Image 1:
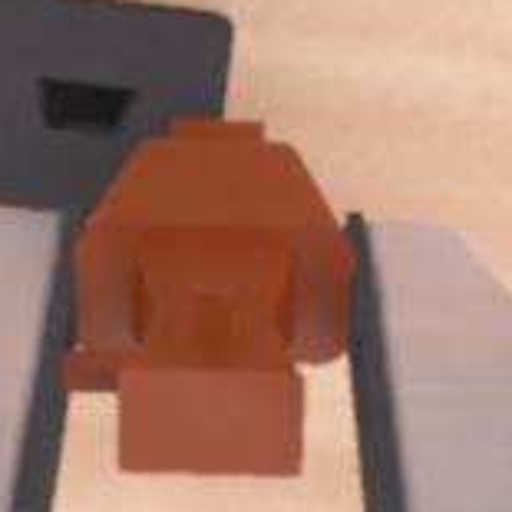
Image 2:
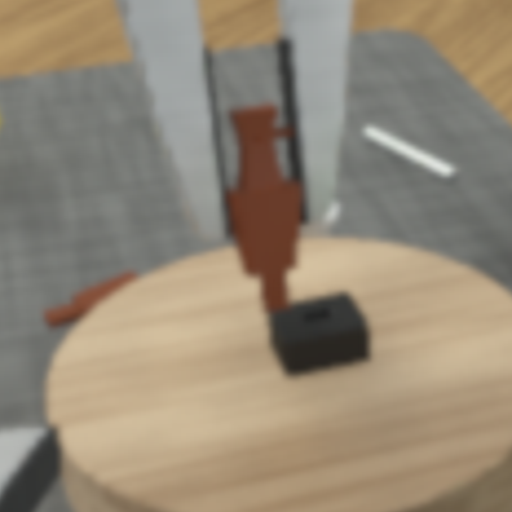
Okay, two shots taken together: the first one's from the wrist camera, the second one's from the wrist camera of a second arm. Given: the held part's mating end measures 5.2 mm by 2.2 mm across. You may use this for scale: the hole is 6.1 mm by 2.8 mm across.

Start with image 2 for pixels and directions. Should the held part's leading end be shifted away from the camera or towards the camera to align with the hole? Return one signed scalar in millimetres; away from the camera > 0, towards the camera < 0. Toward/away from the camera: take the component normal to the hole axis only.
1.3
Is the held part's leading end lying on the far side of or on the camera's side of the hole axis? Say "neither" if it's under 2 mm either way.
neither
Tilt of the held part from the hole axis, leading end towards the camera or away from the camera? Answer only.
towards
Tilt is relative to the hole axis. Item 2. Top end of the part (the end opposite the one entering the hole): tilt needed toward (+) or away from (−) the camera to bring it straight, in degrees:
16°
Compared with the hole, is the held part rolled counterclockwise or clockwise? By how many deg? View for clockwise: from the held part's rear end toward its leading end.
counterclockwise, 7°
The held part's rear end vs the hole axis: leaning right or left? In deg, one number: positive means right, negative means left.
-2
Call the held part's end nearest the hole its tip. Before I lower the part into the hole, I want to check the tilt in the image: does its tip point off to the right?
Yes
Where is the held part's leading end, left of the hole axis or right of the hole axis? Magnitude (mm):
left, 7.5 mm
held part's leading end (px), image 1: (217, 136)
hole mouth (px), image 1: (85, 107)
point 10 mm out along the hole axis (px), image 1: (86, 121)
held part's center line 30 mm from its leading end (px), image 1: (212, 370)
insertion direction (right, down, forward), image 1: [-0.04, -0.10, 0.99]
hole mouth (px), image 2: (317, 314)
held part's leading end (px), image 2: (274, 309)
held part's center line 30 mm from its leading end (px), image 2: (255, 138)
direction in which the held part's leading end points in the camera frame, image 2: [0.08, 0.93, 0.36]
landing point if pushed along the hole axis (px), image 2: (275, 321)
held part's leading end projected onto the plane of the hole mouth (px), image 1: (214, 133)
